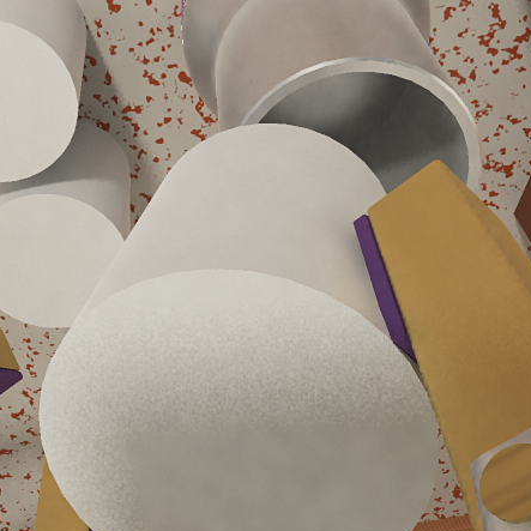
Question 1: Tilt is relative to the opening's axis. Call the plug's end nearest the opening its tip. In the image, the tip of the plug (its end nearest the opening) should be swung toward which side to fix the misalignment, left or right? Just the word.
left

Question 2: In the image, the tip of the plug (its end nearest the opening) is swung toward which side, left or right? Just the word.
right

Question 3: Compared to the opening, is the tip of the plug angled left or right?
Right.

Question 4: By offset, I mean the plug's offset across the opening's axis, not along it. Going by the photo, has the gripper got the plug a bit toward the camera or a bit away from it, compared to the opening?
A bit toward the camera, 6 mm.

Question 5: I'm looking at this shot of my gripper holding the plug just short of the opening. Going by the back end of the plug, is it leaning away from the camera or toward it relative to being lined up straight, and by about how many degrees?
Toward the camera, 8°

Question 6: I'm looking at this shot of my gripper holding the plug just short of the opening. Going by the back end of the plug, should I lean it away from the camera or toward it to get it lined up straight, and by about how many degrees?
Away from the camera, 8°

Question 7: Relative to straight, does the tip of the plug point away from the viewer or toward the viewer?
away

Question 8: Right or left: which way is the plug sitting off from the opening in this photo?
left
